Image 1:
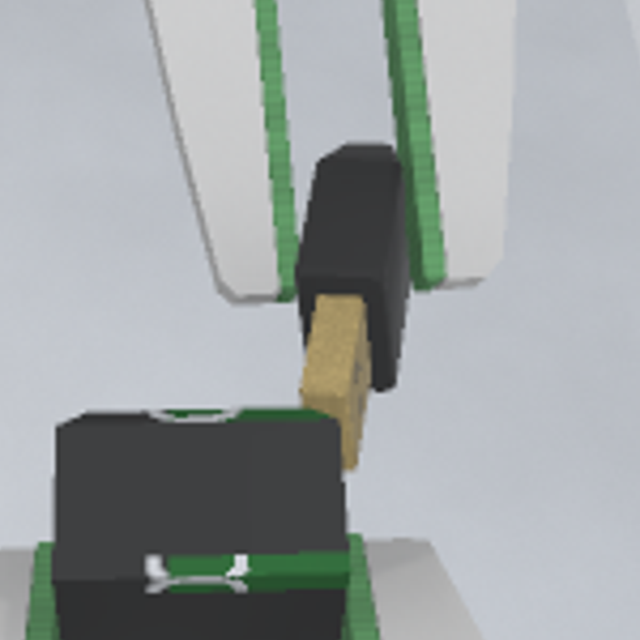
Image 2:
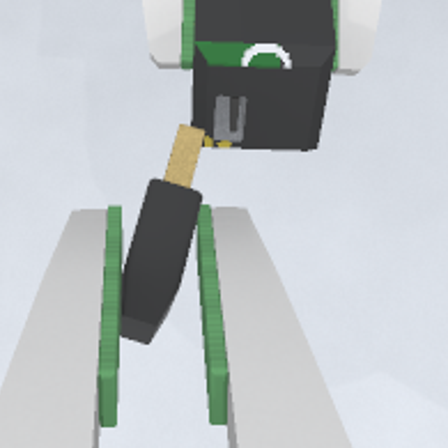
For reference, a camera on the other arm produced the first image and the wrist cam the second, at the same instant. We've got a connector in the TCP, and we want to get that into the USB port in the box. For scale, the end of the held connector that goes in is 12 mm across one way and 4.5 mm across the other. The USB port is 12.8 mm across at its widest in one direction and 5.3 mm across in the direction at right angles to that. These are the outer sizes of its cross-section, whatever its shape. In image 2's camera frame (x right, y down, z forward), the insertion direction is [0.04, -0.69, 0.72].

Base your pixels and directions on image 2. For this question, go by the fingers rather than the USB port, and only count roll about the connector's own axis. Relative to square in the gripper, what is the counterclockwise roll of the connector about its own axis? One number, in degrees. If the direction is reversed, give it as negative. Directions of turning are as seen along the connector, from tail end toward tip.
-7
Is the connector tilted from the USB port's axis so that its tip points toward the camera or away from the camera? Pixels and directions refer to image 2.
Toward
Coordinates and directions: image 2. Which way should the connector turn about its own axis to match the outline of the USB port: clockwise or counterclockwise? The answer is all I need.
Counterclockwise
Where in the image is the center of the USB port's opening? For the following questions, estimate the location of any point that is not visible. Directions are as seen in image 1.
(253, 484)
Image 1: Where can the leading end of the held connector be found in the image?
(328, 433)
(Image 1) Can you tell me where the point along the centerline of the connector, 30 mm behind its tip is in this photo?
(368, 203)
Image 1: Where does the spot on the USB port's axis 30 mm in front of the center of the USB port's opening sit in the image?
(241, 212)
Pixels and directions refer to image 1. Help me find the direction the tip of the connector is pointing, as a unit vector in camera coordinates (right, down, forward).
[-0.17, 0.67, -0.72]
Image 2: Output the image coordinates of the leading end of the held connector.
(187, 141)
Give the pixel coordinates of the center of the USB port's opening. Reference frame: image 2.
(229, 119)
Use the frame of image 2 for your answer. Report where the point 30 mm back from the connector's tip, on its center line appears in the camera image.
(141, 309)
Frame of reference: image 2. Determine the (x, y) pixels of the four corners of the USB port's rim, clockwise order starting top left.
(216, 95), (246, 96), (242, 141), (213, 140)
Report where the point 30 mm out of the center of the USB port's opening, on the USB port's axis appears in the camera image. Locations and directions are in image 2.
(230, 274)
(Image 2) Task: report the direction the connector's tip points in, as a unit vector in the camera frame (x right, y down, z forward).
[0.25, -0.78, 0.58]
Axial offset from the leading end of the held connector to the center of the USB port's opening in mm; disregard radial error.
5.1 mm
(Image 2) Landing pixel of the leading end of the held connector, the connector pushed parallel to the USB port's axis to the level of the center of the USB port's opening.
(188, 118)
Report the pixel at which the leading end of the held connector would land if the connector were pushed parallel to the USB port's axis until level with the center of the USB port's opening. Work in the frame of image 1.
(331, 483)
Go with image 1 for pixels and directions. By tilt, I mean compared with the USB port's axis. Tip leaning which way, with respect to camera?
Toward the camera.
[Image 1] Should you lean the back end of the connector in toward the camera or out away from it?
toward
